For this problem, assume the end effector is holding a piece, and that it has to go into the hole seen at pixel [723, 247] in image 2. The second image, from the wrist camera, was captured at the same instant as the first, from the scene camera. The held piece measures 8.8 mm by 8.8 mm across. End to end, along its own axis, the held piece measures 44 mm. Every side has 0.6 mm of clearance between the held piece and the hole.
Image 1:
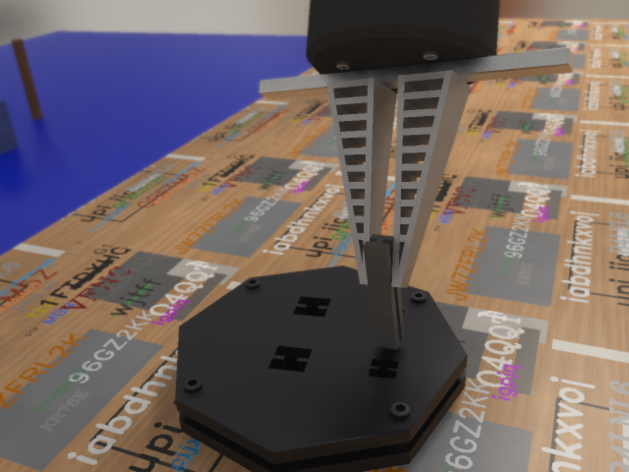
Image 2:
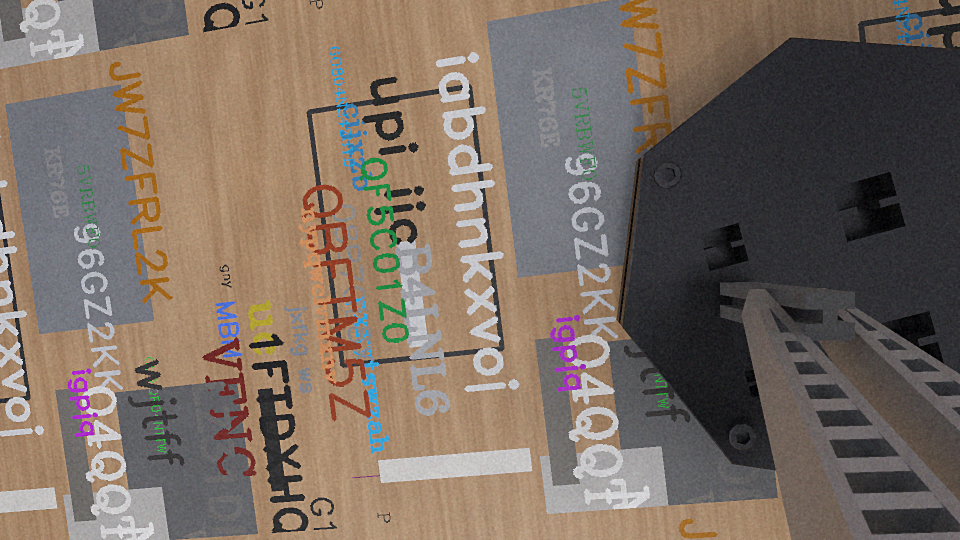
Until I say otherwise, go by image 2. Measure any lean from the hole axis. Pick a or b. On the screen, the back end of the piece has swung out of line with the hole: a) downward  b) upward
b

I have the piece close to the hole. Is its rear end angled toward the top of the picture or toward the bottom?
Top

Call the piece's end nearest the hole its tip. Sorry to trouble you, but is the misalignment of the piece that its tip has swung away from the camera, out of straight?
No

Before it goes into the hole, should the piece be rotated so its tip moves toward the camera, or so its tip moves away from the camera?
It should be rotated so its tip moves away from the camera.

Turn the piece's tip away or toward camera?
away

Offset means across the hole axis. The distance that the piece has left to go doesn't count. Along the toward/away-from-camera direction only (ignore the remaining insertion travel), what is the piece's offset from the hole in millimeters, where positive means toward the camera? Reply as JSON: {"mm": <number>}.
{"mm": -5.3}

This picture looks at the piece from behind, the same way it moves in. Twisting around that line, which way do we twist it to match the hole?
Counterclockwise.

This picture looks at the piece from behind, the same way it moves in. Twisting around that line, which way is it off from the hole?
Clockwise.

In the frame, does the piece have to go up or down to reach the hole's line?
It has to go up in the frame.

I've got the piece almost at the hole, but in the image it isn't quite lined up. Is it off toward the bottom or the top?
bottom

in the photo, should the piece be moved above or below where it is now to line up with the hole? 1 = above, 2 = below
1
